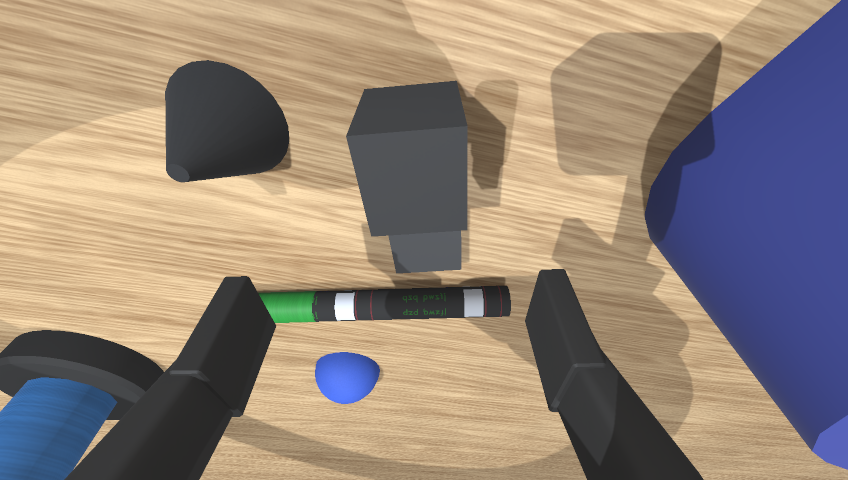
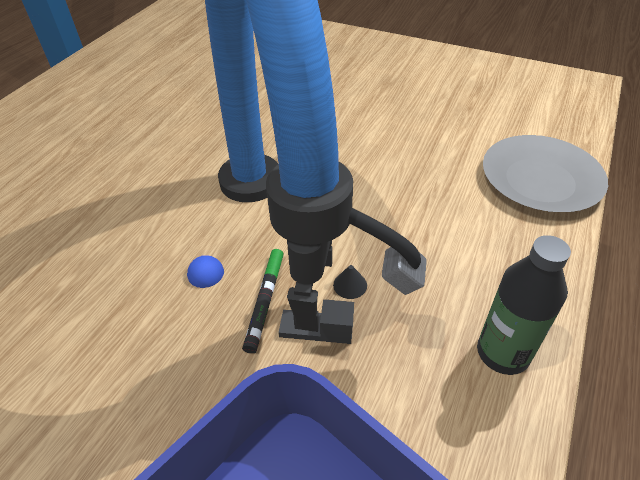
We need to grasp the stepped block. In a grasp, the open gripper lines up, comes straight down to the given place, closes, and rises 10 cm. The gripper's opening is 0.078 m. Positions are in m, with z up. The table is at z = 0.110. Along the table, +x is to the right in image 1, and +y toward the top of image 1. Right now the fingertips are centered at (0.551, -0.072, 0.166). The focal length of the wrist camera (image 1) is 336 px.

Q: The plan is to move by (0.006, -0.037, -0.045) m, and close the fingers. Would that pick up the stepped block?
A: No.

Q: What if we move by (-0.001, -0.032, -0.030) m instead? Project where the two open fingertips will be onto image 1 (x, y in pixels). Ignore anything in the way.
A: (311, 293) and (496, 289)

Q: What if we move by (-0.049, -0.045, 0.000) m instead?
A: (172, 375) and (375, 372)
